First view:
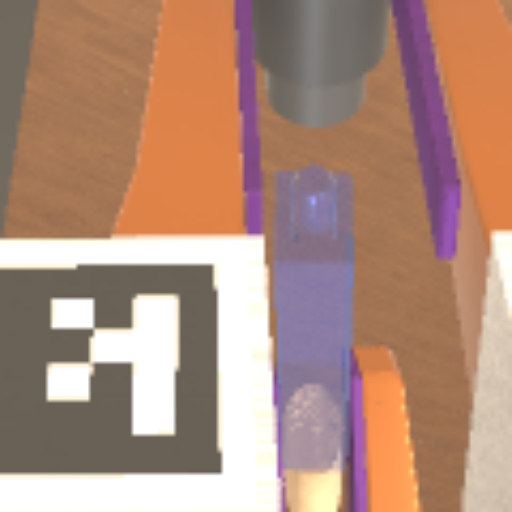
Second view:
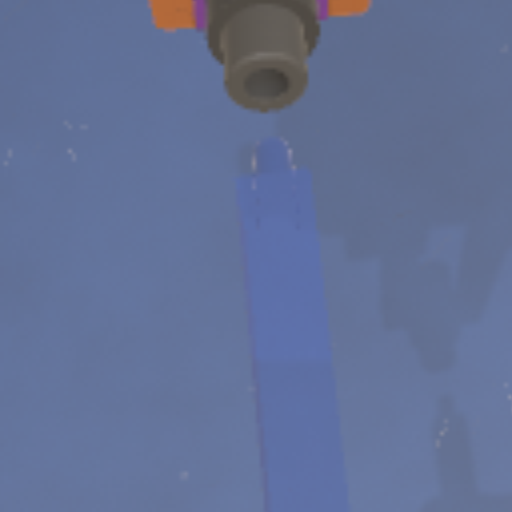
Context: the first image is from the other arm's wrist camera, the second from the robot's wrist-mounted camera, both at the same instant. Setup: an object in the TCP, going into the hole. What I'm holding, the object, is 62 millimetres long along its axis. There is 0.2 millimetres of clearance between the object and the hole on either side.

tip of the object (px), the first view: [313, 180]
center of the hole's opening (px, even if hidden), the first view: [314, 92]
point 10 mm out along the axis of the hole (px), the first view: [312, 175]
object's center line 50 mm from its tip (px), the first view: [312, 443]
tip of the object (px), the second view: [271, 146]
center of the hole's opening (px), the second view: [266, 85]
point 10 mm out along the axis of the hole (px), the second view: [272, 166]
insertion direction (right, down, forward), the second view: [-0.02, -0.83, 0.55]
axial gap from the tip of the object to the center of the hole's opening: 8.9 mm
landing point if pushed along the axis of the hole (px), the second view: [265, 74]
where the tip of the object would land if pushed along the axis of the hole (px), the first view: [316, 106]
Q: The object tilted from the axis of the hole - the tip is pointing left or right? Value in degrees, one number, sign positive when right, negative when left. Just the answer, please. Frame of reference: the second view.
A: -2
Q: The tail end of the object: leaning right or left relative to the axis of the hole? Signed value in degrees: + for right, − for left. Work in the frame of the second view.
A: +2
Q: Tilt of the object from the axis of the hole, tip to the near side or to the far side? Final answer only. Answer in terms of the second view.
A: near side
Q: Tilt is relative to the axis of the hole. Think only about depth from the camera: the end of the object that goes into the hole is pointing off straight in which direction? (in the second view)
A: Toward the camera
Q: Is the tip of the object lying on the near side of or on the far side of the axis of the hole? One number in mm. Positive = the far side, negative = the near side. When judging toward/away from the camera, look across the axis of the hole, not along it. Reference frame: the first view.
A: -1.4
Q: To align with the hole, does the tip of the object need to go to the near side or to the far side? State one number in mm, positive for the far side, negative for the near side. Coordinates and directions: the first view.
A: +1.4
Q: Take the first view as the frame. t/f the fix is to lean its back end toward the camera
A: true
